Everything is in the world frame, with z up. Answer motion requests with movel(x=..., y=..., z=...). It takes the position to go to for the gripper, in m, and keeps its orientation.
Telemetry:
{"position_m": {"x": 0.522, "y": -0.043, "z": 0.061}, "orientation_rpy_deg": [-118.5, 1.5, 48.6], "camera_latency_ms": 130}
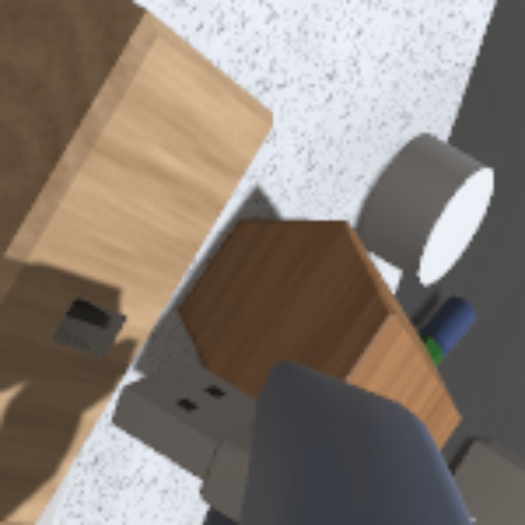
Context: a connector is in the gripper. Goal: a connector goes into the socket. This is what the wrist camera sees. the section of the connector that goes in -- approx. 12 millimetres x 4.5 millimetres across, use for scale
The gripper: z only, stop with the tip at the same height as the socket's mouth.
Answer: movel(x=0.522, y=-0.043, z=0.056)
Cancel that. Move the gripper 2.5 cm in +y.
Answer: movel(x=0.522, y=-0.018, z=0.061)
